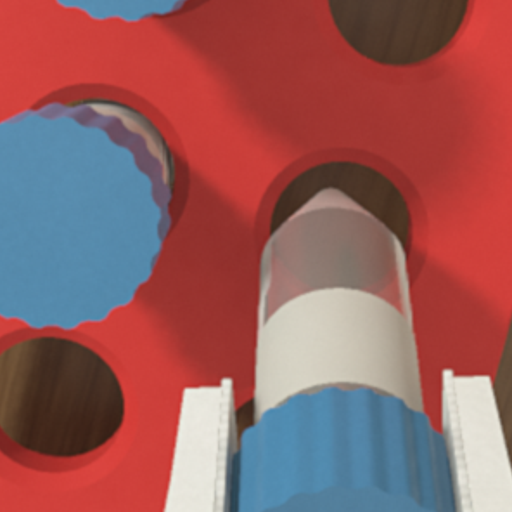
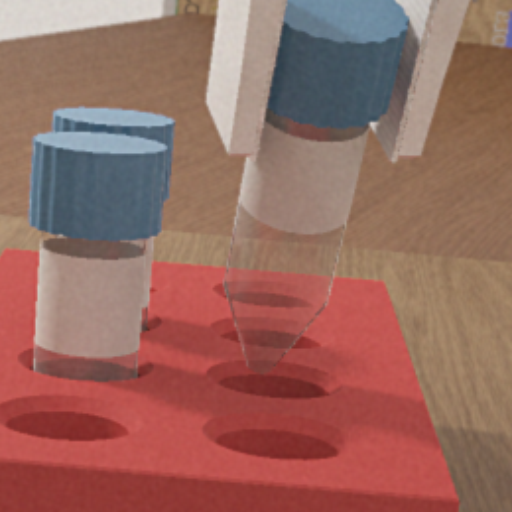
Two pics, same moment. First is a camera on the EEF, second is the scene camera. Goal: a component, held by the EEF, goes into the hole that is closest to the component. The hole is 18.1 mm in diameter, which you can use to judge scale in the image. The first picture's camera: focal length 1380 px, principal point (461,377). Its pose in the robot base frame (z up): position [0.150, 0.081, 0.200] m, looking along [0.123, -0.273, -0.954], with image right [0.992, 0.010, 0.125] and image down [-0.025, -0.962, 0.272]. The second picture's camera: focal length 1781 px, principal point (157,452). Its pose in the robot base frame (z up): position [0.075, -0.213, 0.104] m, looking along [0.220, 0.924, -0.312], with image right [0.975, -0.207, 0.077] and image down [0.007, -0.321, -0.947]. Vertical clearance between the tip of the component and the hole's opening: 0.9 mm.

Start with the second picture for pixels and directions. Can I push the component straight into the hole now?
No. Swing the component's rear end 5° left and 21° farther from the camera, pivoting on its tip. Move the component 2.5 mm right and 3.6 mm closer to the camera. Then push it straight in.
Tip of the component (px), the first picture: (330,203)
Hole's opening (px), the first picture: (342,235)
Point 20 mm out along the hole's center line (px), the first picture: (349,267)
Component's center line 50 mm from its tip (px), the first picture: (341,473)
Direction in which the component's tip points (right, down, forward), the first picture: [-0.10, -0.61, 0.79]
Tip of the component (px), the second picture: (259,365)
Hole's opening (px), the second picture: (274,378)
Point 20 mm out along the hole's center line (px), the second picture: (286,256)
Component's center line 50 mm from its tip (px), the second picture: (318,91)
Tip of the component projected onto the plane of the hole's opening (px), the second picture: (259,371)
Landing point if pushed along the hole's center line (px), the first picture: (330,202)

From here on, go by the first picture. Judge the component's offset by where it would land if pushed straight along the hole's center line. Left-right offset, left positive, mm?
1.3 mm
